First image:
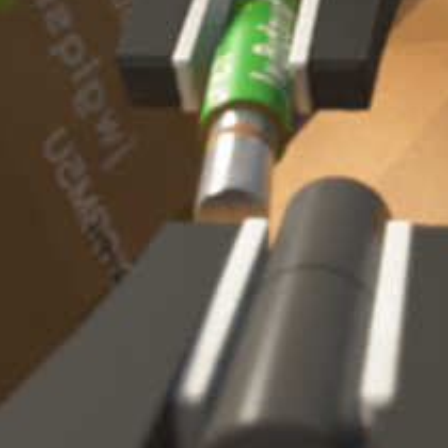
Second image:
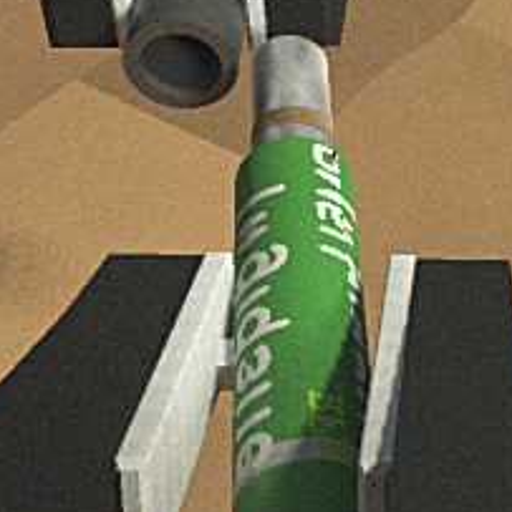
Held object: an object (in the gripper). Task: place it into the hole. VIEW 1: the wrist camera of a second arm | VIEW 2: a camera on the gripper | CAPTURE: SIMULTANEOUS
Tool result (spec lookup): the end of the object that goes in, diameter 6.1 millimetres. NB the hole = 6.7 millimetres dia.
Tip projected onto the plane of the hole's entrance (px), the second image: (289, 60)
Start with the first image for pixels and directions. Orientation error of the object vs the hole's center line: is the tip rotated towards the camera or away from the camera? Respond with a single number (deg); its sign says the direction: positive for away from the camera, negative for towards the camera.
3
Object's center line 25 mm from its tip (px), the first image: (249, 95)
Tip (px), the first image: (232, 218)
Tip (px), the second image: (288, 65)
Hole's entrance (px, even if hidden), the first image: (338, 228)
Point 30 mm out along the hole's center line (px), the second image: (119, 360)
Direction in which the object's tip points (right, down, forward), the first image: [0.09, 0.41, -0.90]
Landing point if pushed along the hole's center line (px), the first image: (230, 221)
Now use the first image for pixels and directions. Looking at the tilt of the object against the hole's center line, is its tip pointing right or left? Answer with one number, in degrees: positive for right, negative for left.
8
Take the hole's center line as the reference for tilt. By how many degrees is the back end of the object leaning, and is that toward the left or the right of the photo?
8°, toward the left.
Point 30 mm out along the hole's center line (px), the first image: (367, 108)
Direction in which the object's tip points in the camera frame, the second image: [-0.13, -0.57, 0.81]
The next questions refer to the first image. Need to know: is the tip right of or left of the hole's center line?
Left
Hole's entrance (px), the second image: (180, 65)
